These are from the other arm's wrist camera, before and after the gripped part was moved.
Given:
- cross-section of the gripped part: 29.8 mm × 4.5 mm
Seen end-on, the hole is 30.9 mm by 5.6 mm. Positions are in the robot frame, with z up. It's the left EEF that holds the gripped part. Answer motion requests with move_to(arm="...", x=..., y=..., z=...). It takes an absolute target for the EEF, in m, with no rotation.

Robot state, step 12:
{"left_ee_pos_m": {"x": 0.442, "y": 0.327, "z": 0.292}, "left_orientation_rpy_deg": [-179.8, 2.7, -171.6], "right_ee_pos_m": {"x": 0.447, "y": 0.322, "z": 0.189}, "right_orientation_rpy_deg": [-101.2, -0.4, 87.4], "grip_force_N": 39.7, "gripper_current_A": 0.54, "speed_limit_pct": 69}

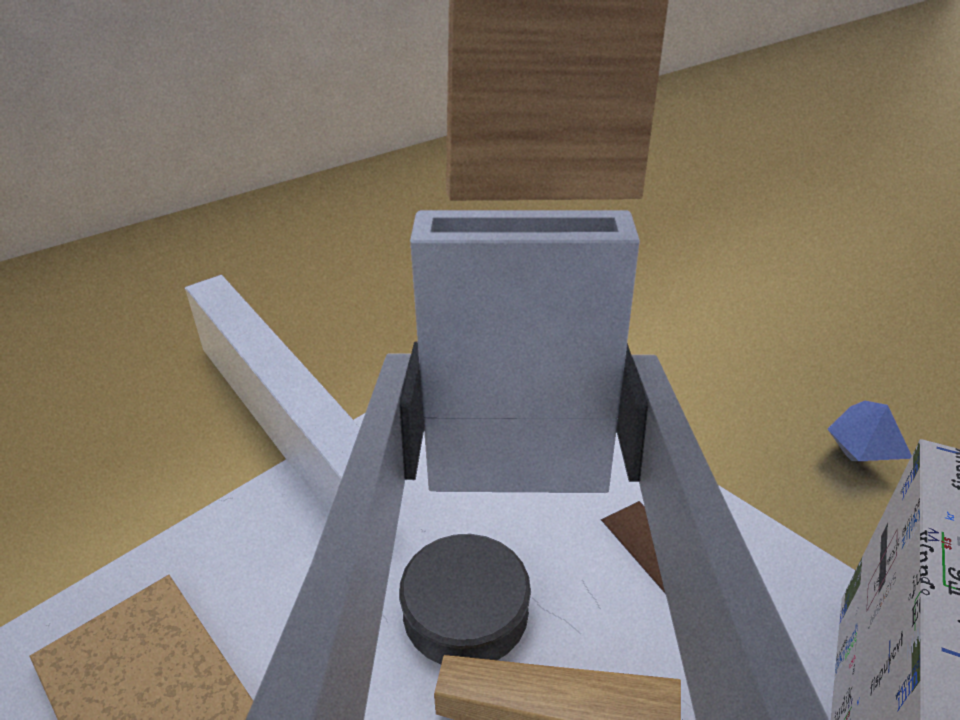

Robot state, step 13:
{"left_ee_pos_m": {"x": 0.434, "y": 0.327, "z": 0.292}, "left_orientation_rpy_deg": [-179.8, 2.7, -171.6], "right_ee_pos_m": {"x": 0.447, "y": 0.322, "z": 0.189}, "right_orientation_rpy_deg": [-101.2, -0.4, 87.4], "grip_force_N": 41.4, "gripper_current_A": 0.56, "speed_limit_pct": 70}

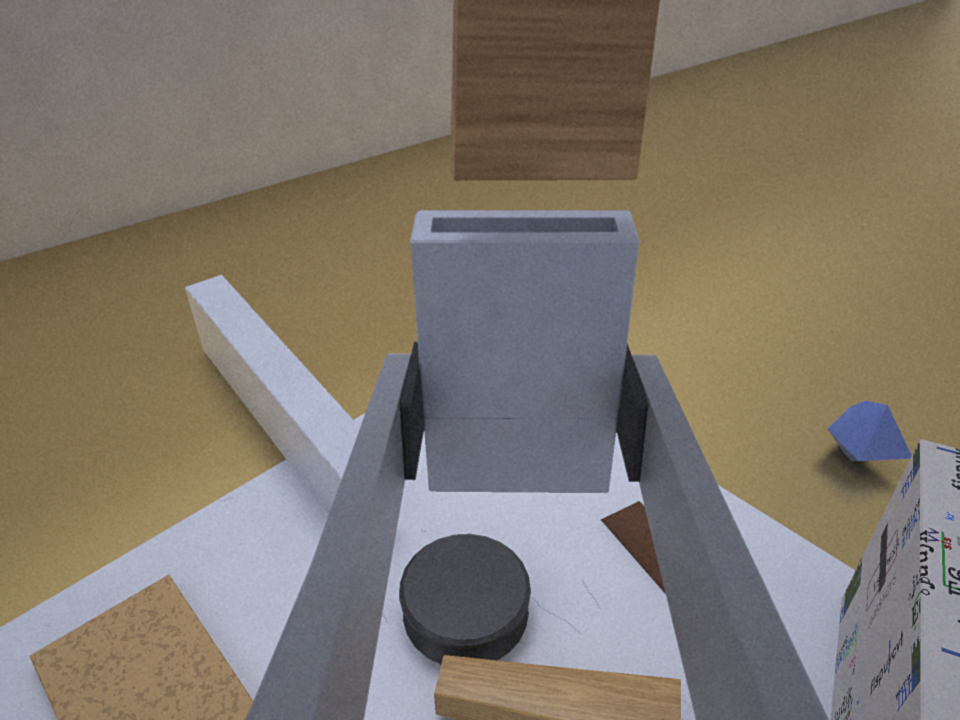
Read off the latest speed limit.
70%

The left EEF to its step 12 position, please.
move_to(arm="left", x=0.442, y=0.327, z=0.292)
